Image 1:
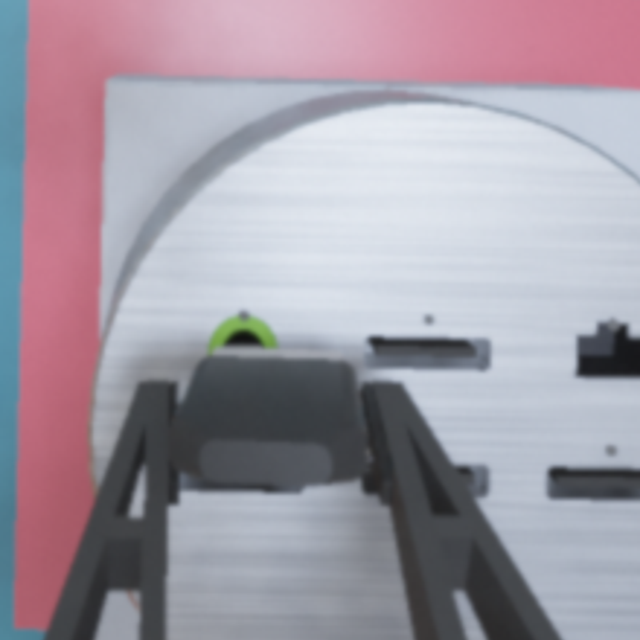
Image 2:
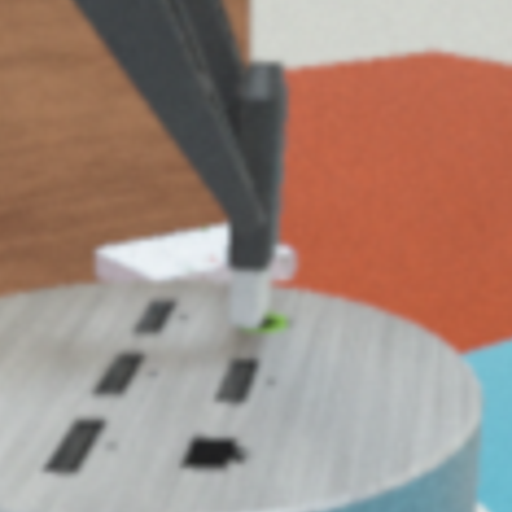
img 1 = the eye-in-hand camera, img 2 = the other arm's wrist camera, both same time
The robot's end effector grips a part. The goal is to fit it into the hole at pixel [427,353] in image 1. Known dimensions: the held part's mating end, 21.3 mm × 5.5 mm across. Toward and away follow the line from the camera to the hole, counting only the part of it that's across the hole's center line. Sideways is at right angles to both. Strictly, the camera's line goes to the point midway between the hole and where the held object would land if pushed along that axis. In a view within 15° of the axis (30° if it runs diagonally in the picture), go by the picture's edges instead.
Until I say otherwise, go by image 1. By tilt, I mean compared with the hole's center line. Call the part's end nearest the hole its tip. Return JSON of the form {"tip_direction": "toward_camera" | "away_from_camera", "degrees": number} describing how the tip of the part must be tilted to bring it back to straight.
{"tip_direction": "toward_camera", "degrees": 6}
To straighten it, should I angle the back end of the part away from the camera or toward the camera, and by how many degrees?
Away from the camera, 6 degrees
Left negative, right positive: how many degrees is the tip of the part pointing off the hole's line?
5°
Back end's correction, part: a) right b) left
a
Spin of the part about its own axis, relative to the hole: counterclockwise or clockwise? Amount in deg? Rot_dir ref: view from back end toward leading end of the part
1 degree counterclockwise
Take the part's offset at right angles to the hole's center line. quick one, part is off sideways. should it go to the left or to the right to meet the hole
to the right
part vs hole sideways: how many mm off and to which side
22.6 mm, left
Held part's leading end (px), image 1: (277, 365)
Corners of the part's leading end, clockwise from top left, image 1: (213, 346), (343, 350), (343, 384), (213, 380)
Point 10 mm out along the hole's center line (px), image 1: (442, 371)
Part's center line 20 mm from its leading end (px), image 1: (273, 399)
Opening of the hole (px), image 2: (237, 380)
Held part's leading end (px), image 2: (249, 315)
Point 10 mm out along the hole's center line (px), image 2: (238, 326)
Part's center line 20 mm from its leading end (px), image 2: (255, 212)
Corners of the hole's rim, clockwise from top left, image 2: (231, 357), (262, 359), (245, 404), (211, 402)
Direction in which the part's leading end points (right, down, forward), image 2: [-0.07, 0.98, 0.19]
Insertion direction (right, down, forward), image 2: [-0.01, 0.95, 0.30]
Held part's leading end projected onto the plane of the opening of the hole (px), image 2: (248, 331)
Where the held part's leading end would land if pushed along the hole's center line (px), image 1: (275, 359)
